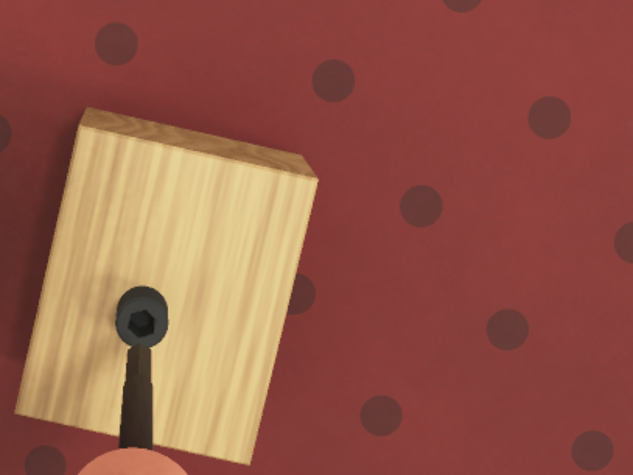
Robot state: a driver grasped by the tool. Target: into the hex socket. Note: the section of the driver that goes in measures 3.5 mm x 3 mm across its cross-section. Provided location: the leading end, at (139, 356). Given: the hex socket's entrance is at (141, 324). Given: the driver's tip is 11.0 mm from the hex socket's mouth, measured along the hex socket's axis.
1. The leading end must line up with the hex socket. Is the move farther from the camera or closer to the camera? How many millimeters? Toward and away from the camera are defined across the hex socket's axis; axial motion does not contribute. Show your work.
Leading end at (139, 356), hex socket at (141, 324)
Gap along the axis ≈ 11.0 mm
Pushed straight in, it lands at (140, 324)
Its miss has a component of 0.8 px farther from the camera
Scale that way ≈ 7.3 px/mm
Offset = 0.8 / 7.3 = 0.1 mm
So: Closer, 0.1 mm
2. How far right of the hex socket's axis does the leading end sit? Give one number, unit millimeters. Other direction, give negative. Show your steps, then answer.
Leading end at (139, 356), hex socket at (141, 324)
Gap along the axis ≈ 11.0 mm
Pushed straight in, it lands at (140, 324)
Its miss has a component of 0.9 px left
Scale that way ≈ 7.46 px/mm
Offset = 0.9 / 7.46 = 0.1 mm
So: -0.1
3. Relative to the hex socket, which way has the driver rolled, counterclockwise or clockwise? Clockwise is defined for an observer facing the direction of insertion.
Counterclockwise
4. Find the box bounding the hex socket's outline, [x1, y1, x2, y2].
[128, 310, 155, 337]
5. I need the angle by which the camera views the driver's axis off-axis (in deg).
21°
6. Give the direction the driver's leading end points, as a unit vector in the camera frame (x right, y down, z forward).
[0.00, -0.07, 1.00]
